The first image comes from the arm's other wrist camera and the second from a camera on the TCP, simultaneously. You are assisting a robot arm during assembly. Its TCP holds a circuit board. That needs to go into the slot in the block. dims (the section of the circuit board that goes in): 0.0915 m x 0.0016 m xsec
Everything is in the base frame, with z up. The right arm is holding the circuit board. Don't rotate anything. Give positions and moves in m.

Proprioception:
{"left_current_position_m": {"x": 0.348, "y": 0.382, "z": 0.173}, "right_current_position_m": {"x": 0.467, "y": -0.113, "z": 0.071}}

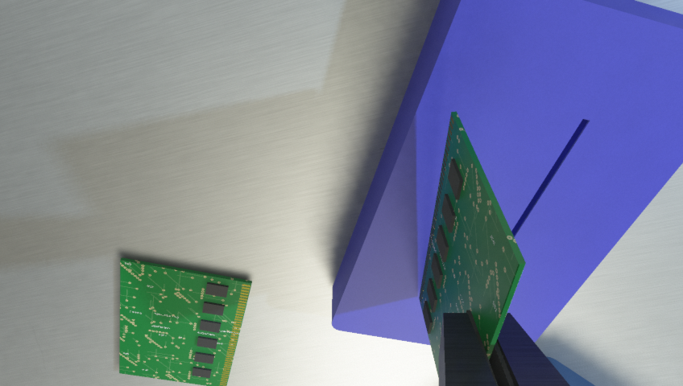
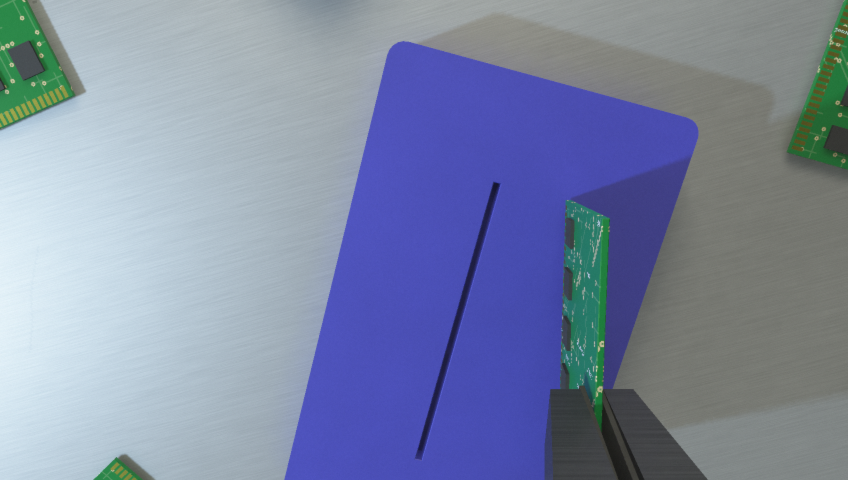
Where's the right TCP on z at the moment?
0.071
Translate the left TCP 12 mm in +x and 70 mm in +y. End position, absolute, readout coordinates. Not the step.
{"x": 0.360, "y": 0.452, "z": 0.173}
